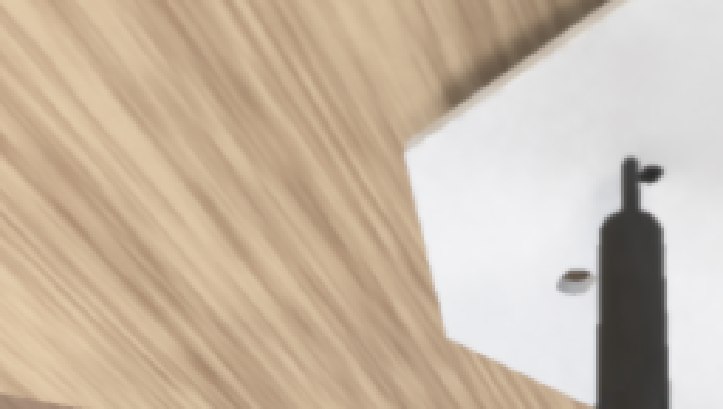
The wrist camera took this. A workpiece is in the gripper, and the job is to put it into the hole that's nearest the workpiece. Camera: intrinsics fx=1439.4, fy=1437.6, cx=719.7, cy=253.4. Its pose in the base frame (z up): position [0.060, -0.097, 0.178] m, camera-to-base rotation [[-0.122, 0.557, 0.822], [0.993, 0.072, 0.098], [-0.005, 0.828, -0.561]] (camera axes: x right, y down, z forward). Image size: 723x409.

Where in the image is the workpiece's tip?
(630, 168)
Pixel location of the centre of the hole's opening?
(650, 174)
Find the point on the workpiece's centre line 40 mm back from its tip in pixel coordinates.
(632, 390)
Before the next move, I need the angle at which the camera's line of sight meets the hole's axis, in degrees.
53 deg
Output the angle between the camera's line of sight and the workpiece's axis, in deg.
34 deg
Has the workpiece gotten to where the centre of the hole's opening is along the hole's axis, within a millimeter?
Yes
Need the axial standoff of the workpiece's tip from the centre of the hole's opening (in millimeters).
0.7 mm
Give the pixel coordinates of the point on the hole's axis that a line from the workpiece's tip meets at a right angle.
(650, 179)
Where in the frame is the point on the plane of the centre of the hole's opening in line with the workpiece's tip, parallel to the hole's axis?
(630, 163)
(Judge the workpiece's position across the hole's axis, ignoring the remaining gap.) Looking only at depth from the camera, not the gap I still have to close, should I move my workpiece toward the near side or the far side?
Toward the far side.
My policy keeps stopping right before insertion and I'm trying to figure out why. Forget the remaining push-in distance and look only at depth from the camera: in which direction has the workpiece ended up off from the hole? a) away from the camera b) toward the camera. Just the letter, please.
b
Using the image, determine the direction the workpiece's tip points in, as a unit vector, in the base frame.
[0.31, -0.02, -0.95]
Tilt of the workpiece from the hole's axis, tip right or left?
Left
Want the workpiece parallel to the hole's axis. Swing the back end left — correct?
Yes
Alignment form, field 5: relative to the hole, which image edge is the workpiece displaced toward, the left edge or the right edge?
Left edge
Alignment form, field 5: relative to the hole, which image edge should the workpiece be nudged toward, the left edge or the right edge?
Right edge
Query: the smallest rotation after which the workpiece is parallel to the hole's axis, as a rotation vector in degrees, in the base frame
[1, 18, 0]
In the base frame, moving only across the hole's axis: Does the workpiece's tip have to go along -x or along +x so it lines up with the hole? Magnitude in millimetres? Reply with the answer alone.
+x, 1.9 mm
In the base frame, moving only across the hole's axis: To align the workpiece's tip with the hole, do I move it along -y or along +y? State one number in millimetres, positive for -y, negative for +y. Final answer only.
-2.7
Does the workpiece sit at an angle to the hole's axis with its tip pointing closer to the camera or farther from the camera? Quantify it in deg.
Farther, 18 deg
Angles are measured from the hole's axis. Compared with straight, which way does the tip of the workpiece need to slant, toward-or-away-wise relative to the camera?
Toward the camera
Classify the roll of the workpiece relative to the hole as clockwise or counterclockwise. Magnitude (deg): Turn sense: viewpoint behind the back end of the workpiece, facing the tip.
Can't tell exactly from this view: probably between 11 deg counterclockwise and 49 deg counterclockwise. I'd look again from closer, or from another side.
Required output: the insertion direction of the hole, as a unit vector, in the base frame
[0.00, 0.00, -1.00]
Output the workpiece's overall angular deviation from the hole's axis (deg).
18 deg
